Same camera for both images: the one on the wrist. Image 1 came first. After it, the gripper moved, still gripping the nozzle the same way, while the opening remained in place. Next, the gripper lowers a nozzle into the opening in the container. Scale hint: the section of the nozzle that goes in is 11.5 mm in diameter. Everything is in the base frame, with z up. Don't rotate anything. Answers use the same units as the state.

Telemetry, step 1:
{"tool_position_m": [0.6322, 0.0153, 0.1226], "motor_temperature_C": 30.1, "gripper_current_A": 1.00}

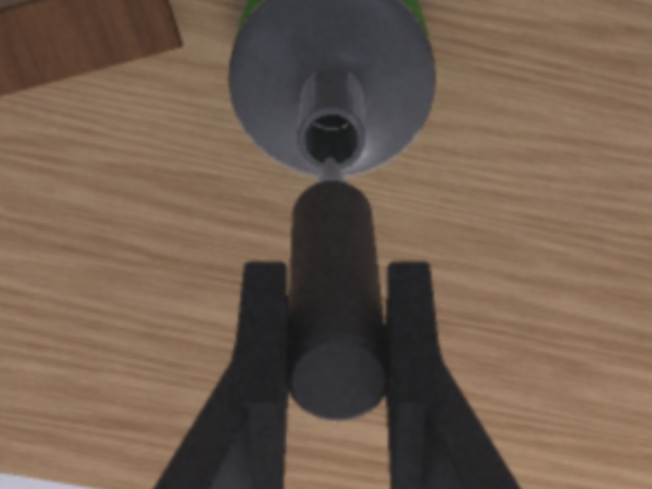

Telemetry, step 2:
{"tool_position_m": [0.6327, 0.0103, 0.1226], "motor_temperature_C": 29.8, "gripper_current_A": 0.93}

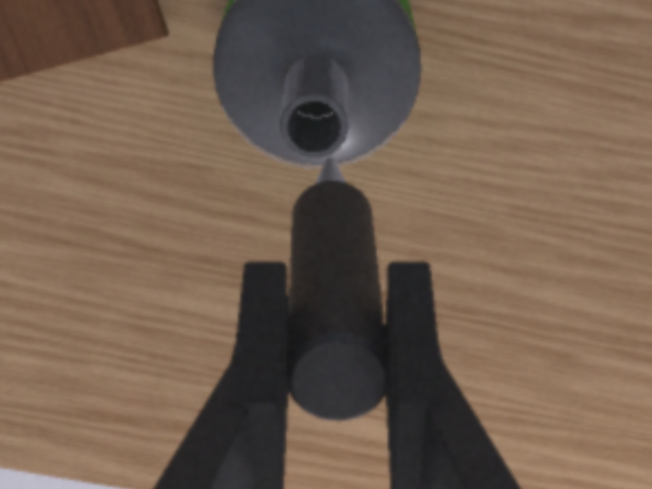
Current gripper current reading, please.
0.93 A
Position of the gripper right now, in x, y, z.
[0.6327, 0.0103, 0.1226]
